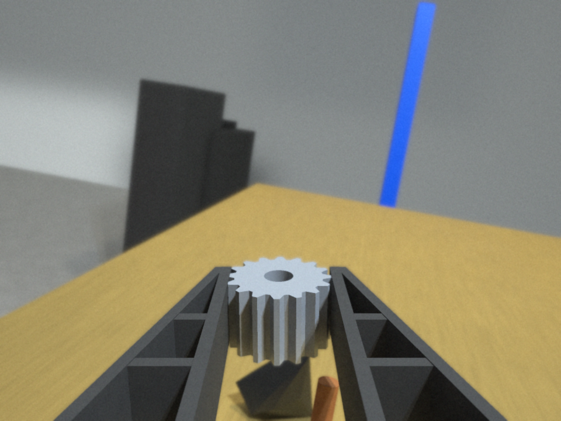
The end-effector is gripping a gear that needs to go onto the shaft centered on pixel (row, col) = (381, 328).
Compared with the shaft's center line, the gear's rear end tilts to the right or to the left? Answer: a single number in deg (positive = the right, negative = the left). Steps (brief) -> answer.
Lower end at (278, 336)
10 mm back along its center line: (278, 299)
If it were straight, that would be at (285, 298)
The difference has a component of 5.9 px to the left
At about 4.22 px/mm, that's 5.9 / 4.22 = 1.4 mm
Its rear end leans asin(1.4 / 10) = 8° that way, so its lower end points to the right
Final answer: -8
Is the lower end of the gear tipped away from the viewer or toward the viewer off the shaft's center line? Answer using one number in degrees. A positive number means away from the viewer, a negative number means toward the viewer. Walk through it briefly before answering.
If it were straight, the gear would be seen about 66° from end-on
It's seen about 60° from end-on
Its rear end leans 66 - 60 = 6° toward the viewer, so its lower end points away from the viewer
Final answer: 6
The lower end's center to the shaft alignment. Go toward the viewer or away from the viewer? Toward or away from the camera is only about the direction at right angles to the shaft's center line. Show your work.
Lower end at (278, 336), shaft at (328, 381)
Gap along the axis ≈ 10.0 mm
Pushed straight on, it lands at (272, 374)
Its miss has a component of 4.5 px toward the viewer
Scale that way ≈ 2.0 px/mm
Offset = 4.5 / 2.0 = 2.2 mm
Final answer: away
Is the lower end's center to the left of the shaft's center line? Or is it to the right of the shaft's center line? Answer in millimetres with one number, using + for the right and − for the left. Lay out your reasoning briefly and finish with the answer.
Lower end at (278, 336), shaft at (328, 381)
Gap along the axis ≈ 10.0 mm
Pushed straight on, it lands at (272, 374)
Its miss has a component of 56.6 px to the left
Scale that way ≈ 4.09 px/mm
Offset = 56.6 / 4.09 = 13.8 mm
Final answer: -13.8
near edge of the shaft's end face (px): (328, 387)
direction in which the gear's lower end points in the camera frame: [0.00, 0.96, 0.28]
